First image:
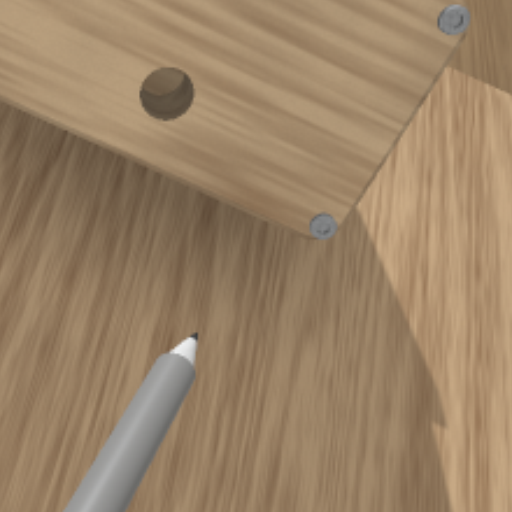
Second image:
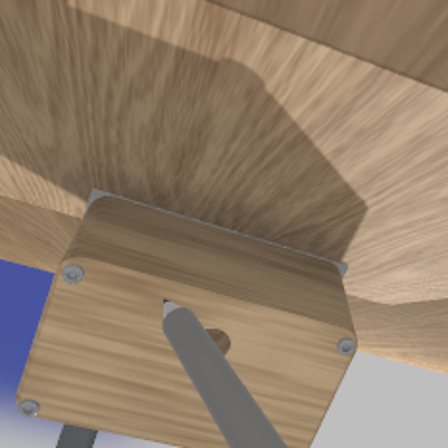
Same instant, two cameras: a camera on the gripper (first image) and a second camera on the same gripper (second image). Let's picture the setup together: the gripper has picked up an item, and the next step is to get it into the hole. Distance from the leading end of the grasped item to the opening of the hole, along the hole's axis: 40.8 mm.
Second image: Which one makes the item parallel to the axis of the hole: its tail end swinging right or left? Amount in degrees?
Left, 19°
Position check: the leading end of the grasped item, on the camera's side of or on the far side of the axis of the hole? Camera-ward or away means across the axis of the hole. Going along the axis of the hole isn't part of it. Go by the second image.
Camera's side
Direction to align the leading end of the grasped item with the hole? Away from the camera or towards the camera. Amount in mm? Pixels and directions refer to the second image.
Away, 41 mm
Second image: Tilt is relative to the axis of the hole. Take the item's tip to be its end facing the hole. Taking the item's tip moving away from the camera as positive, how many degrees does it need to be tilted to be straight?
-10°
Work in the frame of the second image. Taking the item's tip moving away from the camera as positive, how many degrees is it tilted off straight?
10°
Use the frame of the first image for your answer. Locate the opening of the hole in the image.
[166, 94]
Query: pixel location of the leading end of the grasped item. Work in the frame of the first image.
[195, 334]
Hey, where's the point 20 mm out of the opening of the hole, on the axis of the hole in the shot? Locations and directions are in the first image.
[171, 111]
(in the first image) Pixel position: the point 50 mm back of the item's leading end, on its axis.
[111, 482]
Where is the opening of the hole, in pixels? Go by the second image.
[211, 344]
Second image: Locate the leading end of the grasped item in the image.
[164, 300]
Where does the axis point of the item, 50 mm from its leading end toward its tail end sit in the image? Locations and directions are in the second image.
[224, 394]
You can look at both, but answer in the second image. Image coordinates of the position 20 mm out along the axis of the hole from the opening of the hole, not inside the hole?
[208, 381]
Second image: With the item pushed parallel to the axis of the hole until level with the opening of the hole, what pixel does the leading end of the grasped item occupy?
[178, 232]
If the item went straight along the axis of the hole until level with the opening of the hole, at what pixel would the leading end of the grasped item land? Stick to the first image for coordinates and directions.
[182, 261]
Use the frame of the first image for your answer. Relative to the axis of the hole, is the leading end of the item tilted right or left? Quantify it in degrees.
Right, 21°
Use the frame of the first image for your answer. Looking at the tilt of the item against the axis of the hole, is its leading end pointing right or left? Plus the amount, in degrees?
Right, 21°
